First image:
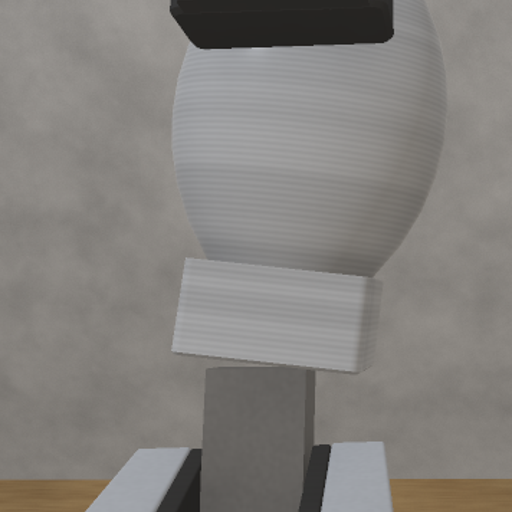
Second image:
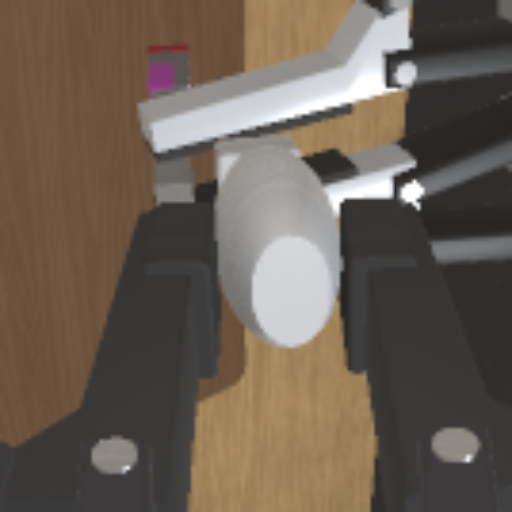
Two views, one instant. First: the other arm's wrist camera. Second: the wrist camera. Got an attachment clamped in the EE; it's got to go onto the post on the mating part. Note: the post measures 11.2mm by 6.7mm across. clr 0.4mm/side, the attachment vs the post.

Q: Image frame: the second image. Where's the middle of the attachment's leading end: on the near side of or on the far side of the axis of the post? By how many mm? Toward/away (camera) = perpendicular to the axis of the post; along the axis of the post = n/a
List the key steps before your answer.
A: The second image: leading end at (255, 185), post at (176, 212)
The first image: leading end at (278, 360), post at (262, 367)
Let g be the gap along the axis, d the offset away from the second image's camera, and s the offset to the right in the second image
s ≈ 14.6 mm
In the second image it looks -3.9 mm out along the axis: 0.47 g + 0.88 d - 0.08 s = -3.9
In the first image it looks 0.6 mm out along the axis: 1.0 g + 0.01 d - 0.04 s = 0.6
Solving: g = 1.2 mm, d = -3.8 mm
Answer: Near side, 3.8 mm
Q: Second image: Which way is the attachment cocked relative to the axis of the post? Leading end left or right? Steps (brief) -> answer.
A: Leading end at (255, 185)
30 mm back along its center line: (279, 255)
If it were straight, that would be at (275, 275)
The difference has a component of 5.6 px right
At about 6.8 px/mm, that's 5.6 / 6.8 = 0.8 mm
Its tail end leans asin(0.8 / 30) = 2° that way, so its leading end points left
Answer: Left
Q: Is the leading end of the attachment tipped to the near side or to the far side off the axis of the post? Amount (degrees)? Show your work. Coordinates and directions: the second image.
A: If it were straight, the attachment would be seen about 27° from end-on
It's seen about 21° from end-on
Its tail end leans 27 - 21 = 6° to the near side, so its leading end points to the far side
Answer: Far side, 6 degrees
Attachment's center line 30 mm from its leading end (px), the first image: (316, 71)
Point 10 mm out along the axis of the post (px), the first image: (265, 279)
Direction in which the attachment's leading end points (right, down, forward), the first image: [-0.11, 0.98, -0.17]
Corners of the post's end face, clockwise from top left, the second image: (154, 185), (192, 182), (196, 238), (160, 241)
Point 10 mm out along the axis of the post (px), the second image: (177, 239)
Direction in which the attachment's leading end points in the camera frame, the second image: [-0.16, -0.29, 0.94]
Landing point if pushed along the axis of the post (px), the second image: (255, 182)
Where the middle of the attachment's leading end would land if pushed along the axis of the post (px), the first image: (277, 373)
